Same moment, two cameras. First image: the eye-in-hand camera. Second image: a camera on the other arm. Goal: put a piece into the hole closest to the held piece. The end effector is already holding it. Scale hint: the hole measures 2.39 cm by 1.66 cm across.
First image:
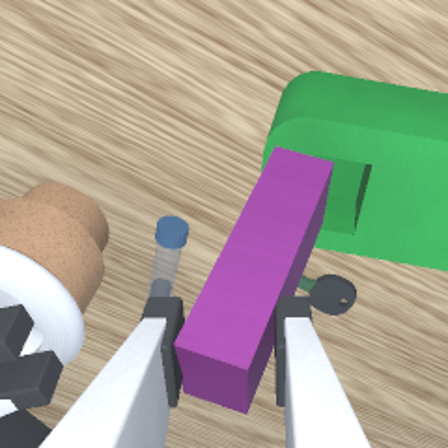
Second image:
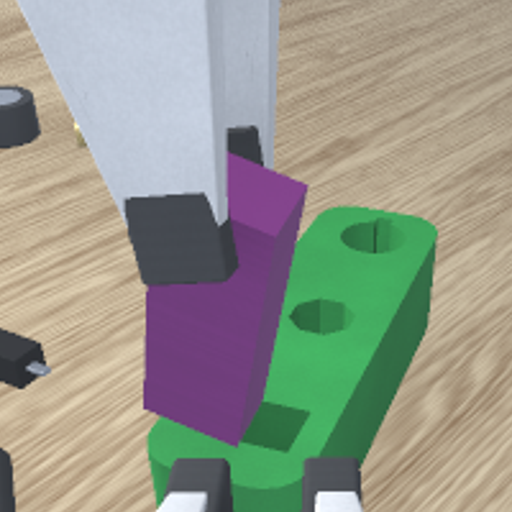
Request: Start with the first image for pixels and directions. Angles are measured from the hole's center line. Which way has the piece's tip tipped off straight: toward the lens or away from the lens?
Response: Toward the lens, by 14°.
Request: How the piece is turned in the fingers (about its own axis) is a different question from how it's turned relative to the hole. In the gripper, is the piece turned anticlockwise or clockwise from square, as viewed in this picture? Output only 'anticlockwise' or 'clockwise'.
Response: clockwise
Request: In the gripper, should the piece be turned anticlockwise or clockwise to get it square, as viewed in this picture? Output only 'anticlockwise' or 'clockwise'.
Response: anticlockwise
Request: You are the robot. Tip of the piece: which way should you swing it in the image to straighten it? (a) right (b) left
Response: b
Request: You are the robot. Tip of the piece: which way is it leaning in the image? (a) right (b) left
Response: a
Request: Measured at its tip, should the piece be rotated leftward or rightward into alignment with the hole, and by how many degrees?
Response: Leftward, 10°
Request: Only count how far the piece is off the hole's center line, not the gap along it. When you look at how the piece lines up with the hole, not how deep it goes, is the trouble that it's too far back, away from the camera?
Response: No
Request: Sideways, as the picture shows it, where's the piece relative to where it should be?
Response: Too far left
